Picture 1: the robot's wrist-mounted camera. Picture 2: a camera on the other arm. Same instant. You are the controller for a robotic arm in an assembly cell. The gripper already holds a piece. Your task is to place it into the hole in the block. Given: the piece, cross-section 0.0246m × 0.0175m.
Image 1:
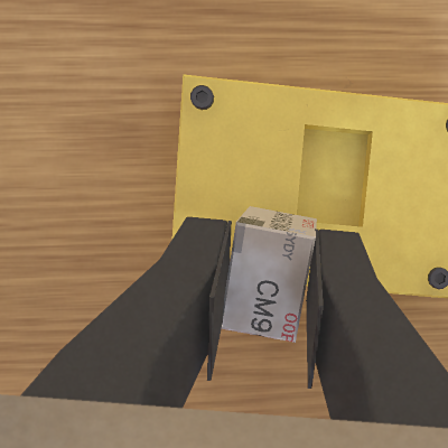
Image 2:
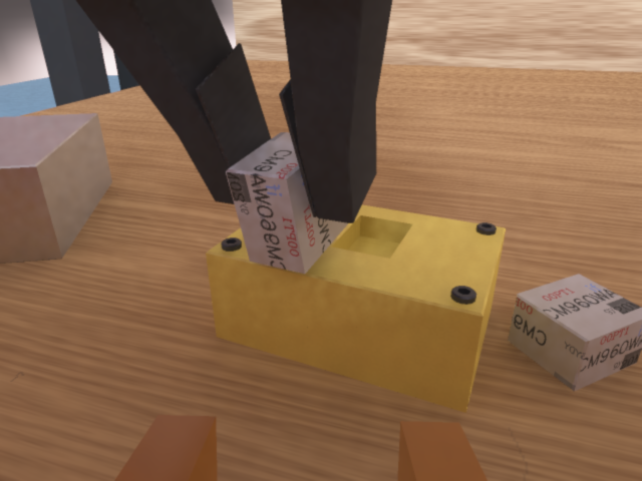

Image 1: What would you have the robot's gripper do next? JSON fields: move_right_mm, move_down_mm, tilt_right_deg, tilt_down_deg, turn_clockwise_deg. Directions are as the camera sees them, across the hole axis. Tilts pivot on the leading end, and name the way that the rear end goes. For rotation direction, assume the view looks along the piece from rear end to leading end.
{"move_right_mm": 15.9, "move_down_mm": -21.5, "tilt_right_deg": 5, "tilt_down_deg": -8, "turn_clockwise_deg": -5}
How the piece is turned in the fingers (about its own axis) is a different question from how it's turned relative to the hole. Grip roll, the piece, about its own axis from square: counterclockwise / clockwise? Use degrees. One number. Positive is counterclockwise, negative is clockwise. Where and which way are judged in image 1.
-5
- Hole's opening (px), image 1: [334, 176]
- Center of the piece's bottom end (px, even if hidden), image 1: [275, 258]
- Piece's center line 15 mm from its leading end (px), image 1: [270, 271]
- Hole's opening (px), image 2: [373, 234]
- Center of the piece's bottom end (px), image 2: [300, 243]
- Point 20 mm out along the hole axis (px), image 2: [376, 173]
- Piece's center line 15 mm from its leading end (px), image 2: [291, 196]
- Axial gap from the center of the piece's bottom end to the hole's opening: 4.8 mm
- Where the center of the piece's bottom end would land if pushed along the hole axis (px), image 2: [301, 258]
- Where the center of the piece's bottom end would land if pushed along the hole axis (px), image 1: [275, 257]
